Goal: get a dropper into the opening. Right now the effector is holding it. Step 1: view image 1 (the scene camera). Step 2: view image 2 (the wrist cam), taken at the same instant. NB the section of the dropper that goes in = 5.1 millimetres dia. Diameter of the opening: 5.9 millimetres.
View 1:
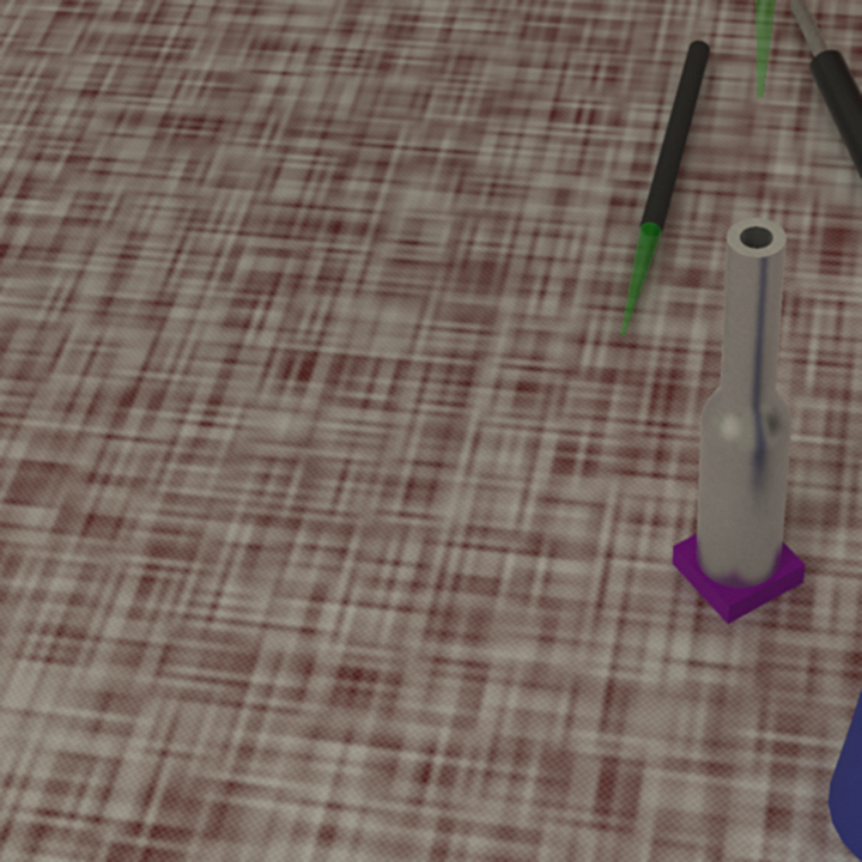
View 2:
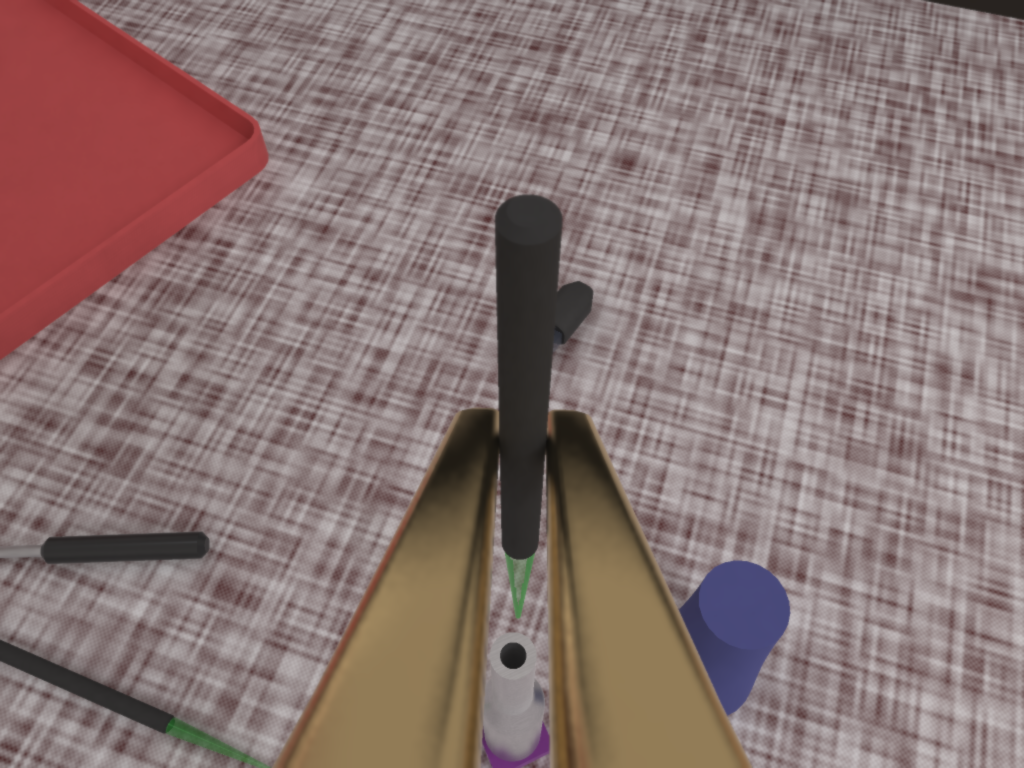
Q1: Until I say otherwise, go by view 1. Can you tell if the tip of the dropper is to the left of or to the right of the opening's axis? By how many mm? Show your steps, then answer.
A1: Tip at (760, 95), opening at (756, 237)
Gap along the axis ≈ 32.0 mm
Pushed straight in, it lands at (752, 241)
Its miss has a component of 3.7 px to the left
Scale that way ≈ 5.75 px/mm
Offset = 3.7 / 5.75 = 0.6 mm
Answer: Left, 0.6 mm

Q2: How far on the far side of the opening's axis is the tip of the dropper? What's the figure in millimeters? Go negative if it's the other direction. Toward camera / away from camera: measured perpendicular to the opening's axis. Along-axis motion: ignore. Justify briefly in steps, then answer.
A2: View 1: tip at (760, 95), opening at (756, 237)
View 2: tip at (518, 616), opening at (513, 655)
Let g be the gap along the axis, d the offset away from view 1's camera, and s the offset to the right in view 1
s ≈ -0.7 mm
In view 1 it looks 23.2 mm out along the axis: 0.75 g + 0.66 d = 23.2
In view 2 it looks 0.9 mm across the axis (right is positive): -0.97 d + 0.25 s = 0.9
Solving: g = 31.9 mm, d = -1.1 mm
Answer: -1.1
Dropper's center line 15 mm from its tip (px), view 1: (764, 20)
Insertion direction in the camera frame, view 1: [0.07, 0.68, 0.73]
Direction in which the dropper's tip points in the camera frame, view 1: [0.07, 0.68, 0.73]
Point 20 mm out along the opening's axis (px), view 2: (513, 629)
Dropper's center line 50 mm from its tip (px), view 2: (520, 509)
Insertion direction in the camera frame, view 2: [0.00, 0.53, 0.85]
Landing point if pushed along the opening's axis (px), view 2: (517, 659)

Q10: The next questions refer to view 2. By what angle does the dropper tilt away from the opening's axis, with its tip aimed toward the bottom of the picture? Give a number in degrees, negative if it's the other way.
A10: 0
